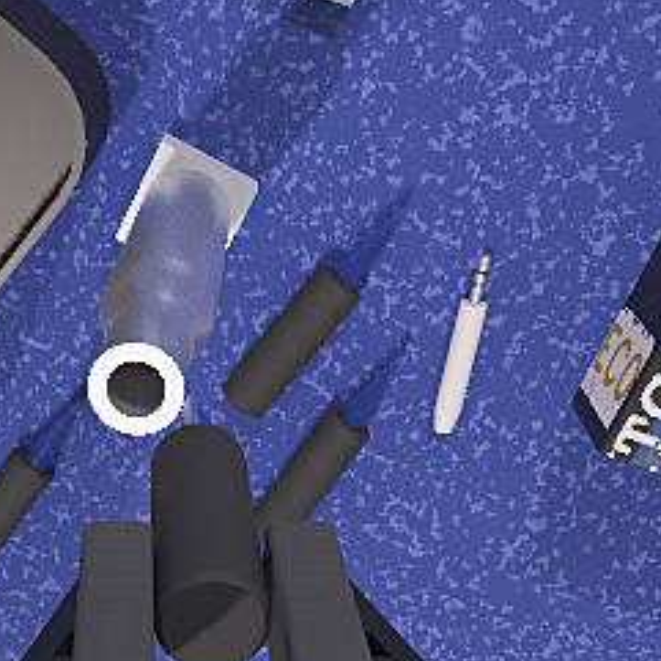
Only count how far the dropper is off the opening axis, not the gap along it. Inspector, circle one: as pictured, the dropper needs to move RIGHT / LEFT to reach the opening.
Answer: Left
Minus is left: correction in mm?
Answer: -10.2 mm
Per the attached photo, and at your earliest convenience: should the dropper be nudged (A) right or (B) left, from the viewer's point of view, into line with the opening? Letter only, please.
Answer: B
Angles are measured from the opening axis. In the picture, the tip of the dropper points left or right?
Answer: left
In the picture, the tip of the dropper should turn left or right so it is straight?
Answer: right
